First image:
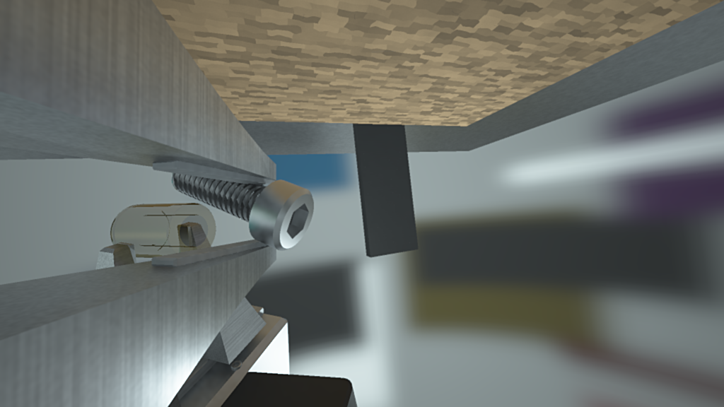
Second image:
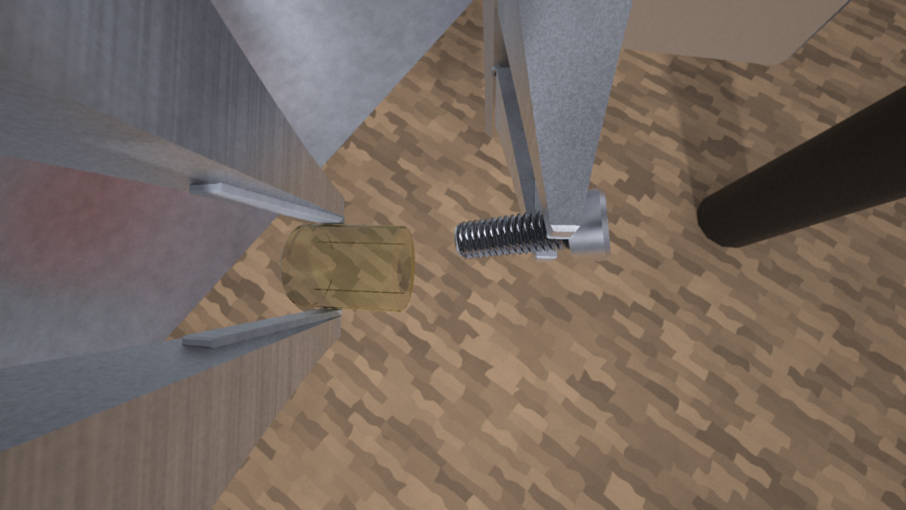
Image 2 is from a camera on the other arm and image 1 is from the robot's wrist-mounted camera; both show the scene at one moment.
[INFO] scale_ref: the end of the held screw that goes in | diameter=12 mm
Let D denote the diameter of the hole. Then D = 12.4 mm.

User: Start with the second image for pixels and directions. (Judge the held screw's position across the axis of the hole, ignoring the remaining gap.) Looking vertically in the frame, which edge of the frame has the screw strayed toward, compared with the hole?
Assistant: The top edge
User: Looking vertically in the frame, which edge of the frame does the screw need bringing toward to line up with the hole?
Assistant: The bottom edge
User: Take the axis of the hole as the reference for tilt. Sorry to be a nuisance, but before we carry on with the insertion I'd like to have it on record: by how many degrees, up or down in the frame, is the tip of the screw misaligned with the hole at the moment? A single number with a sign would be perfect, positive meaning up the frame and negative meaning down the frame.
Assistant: -6.6°
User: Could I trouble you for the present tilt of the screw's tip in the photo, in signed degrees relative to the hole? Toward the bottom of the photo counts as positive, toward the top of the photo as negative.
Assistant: +6.6°
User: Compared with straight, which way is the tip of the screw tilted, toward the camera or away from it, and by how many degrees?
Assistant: Away from the camera, 19.9°
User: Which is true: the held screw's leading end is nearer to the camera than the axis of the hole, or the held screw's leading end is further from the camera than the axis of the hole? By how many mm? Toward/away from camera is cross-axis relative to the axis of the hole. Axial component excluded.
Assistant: 22 mm further
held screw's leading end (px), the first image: [189, 175]
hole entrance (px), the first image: [194, 230]
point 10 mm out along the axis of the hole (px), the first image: [216, 230]
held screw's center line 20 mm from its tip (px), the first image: [238, 196]
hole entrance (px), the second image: [404, 268]
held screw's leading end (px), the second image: [461, 240]
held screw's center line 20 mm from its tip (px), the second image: [525, 233]
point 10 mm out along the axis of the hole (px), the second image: [444, 270]
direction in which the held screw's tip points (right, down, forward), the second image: [-0.89, 0.09, 0.45]
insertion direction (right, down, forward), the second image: [-0.99, -0.03, 0.12]
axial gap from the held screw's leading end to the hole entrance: 12 mm
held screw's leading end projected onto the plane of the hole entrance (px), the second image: [424, 240]
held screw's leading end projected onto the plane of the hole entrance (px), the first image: [159, 177]
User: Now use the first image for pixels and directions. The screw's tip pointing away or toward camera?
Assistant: away
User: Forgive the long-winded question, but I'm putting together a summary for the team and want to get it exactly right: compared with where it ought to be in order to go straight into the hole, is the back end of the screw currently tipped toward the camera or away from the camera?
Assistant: Toward
